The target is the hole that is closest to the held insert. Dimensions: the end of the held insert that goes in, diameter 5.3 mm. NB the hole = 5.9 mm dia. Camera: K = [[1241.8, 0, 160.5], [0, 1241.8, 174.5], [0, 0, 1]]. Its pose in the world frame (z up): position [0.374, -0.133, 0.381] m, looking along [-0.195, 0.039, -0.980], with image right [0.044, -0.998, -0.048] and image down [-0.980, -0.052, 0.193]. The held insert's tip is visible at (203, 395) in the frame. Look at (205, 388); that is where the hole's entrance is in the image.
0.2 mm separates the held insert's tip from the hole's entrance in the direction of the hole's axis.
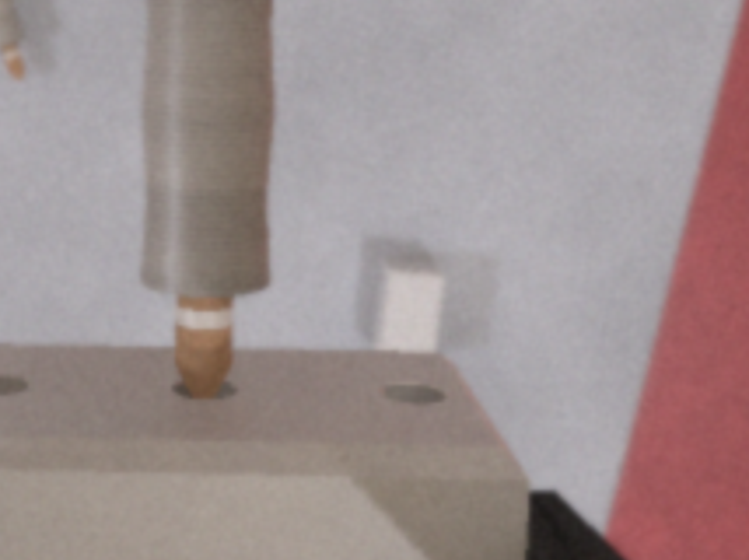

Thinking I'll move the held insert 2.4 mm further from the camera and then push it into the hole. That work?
Yes. It's already straight, so go ahead.

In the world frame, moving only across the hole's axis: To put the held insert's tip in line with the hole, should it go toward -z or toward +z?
-z

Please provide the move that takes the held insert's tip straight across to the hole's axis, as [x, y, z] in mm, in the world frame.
[-0.1, -0.1, -2.4]

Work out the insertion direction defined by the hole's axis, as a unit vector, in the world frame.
[-1.00, -0.04, 0.03]
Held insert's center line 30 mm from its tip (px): (208, 76)
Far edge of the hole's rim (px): (205, 378)
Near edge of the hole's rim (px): (204, 399)
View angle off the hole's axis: 71°
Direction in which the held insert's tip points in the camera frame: [-0.01, 0.99, 0.16]
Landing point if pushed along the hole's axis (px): (203, 397)
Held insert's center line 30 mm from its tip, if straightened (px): (208, 76)
